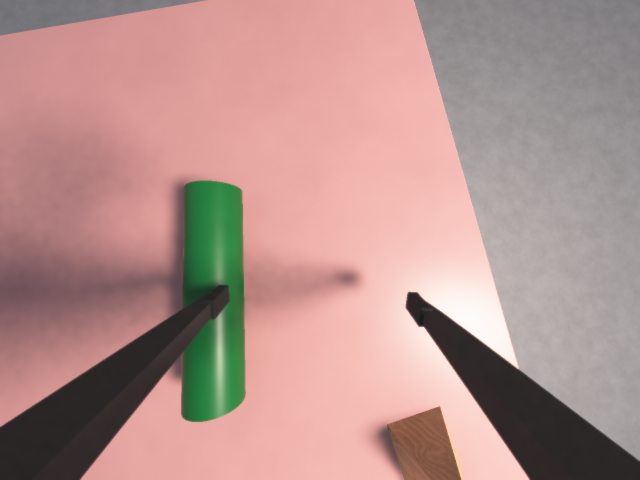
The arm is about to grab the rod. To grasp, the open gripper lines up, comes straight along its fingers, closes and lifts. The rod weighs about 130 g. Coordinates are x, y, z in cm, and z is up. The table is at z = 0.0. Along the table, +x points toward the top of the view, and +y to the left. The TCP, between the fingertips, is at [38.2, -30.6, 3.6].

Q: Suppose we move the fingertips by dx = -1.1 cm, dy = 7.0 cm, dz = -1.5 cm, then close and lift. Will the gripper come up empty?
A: No
